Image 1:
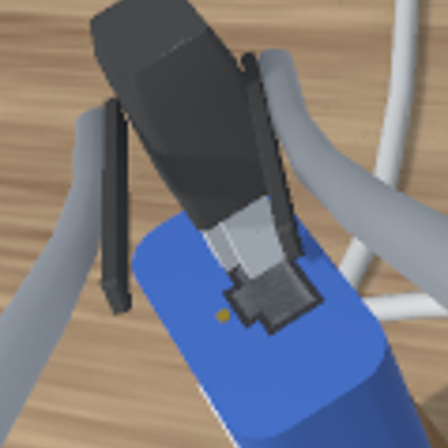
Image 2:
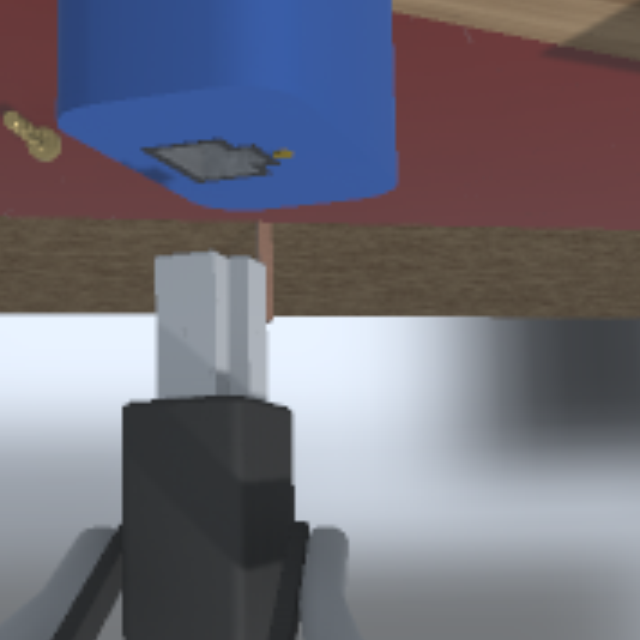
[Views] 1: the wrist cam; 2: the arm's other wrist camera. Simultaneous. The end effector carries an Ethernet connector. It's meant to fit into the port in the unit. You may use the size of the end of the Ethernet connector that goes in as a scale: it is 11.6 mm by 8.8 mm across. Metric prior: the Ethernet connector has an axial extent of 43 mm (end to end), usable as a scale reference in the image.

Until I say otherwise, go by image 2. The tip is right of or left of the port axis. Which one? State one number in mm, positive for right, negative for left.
-0.2
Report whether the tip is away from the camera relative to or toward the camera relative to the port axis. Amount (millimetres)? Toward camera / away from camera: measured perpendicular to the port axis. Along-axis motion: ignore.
toward, 0.1 mm
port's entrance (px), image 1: (273, 285)
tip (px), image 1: (252, 240)
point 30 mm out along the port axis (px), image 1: (210, 155)
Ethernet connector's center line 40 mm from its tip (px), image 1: (156, 43)
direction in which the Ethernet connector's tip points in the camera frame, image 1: [0.33, 0.63, 0.70]
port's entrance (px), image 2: (209, 161)
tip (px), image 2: (208, 263)
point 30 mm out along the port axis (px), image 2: (212, 441)
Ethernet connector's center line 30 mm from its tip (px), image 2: (211, 551)
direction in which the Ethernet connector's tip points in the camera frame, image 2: [-0.03, -0.99, 0.16]
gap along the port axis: 11.2 mm
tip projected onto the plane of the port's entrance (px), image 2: (207, 161)
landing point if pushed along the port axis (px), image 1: (275, 285)
